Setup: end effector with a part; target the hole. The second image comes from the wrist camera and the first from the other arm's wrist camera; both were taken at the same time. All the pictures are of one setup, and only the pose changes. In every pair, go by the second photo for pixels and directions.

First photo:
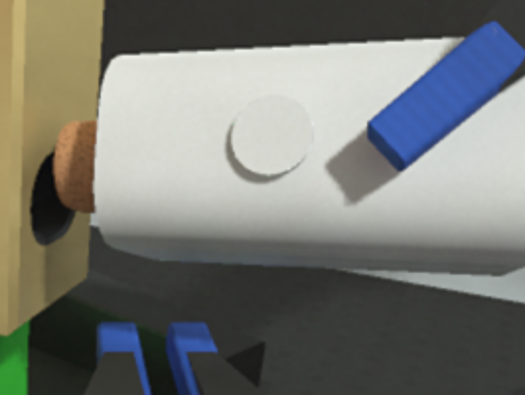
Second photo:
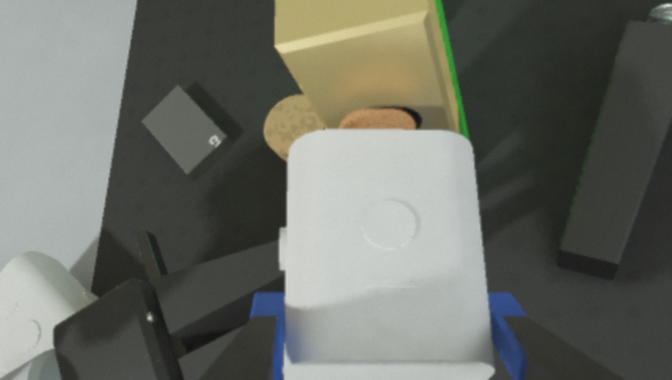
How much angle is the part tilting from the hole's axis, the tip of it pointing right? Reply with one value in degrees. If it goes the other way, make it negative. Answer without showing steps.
-0.5
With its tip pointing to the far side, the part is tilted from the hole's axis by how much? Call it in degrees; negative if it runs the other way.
6.5
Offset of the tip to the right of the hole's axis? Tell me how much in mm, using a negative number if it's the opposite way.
-1.6
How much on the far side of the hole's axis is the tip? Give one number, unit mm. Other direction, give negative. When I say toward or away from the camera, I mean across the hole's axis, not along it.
-6.6
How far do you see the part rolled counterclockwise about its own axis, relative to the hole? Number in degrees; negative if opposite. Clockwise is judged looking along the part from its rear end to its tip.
-19.2
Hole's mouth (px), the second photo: (381, 125)
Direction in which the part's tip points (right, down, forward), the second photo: [0.01, -0.93, 0.36]

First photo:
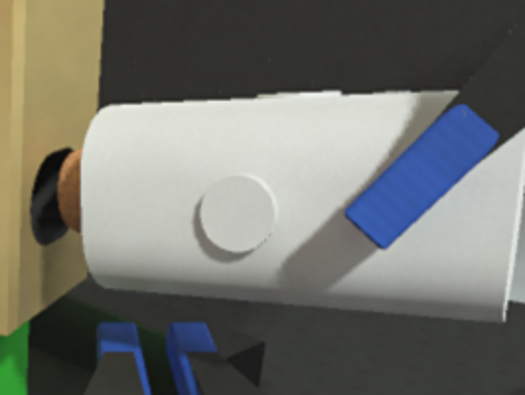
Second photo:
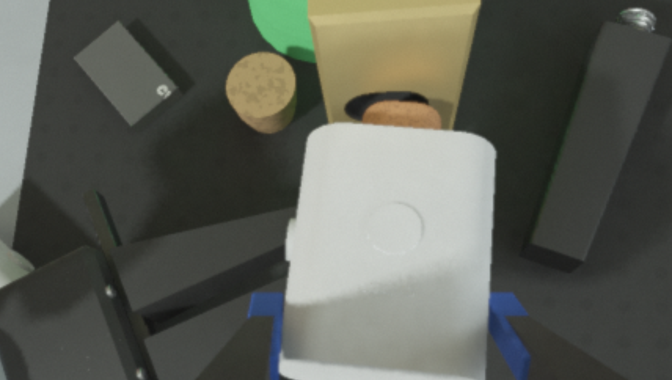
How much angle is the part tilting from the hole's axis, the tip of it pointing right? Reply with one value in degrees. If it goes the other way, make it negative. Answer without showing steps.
6.1
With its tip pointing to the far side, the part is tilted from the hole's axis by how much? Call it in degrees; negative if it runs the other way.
7.7
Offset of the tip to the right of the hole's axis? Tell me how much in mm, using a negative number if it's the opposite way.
5.0
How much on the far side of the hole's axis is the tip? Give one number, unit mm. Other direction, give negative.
-1.2
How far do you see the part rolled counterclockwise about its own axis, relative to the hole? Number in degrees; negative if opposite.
-3.6
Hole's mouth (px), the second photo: (386, 107)
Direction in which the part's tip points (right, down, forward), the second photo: [0.12, -0.95, 0.28]
